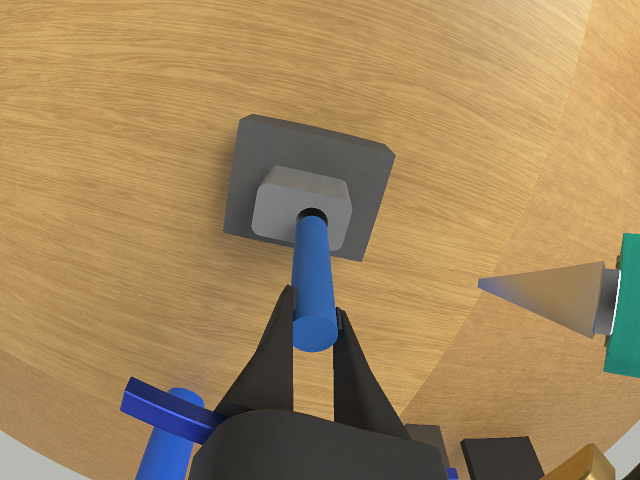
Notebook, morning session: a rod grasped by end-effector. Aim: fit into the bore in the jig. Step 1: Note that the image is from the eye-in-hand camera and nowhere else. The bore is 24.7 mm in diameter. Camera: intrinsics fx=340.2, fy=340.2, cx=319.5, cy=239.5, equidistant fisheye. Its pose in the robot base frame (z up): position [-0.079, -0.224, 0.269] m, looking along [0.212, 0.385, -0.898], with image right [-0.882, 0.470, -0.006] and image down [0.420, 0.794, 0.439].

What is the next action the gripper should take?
Move the rod 1.2 mm toward the camera. Then guide it straight in.
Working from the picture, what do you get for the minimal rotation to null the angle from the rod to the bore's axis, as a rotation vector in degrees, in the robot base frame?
[2, 1, 0]
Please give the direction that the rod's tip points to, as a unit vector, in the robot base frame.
[0.02, -0.03, -1.00]
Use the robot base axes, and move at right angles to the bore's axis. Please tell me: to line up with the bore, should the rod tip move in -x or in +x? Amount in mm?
0.6 mm -x
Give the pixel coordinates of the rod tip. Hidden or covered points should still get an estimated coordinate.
(311, 230)
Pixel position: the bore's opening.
(311, 222)
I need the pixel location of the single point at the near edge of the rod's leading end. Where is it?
(312, 215)
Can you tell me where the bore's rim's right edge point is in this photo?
(327, 224)
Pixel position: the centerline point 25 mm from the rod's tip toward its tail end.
(311, 246)
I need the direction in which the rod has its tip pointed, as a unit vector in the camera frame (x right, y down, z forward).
[-0.03, -0.46, 0.89]
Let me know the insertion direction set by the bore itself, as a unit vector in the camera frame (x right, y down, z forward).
[0.01, -0.44, 0.90]
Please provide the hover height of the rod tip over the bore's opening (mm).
10.8
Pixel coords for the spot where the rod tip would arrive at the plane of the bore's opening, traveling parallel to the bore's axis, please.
(311, 224)
